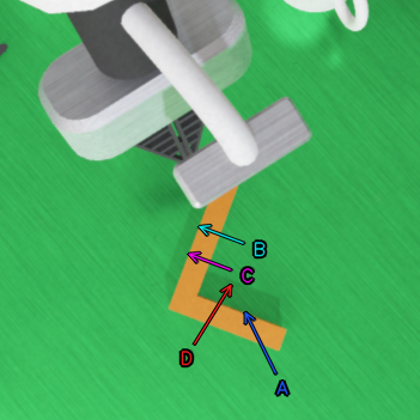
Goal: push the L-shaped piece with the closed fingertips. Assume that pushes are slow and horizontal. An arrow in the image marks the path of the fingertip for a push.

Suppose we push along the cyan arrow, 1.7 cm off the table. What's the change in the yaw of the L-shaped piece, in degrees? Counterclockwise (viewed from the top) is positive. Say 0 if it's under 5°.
18
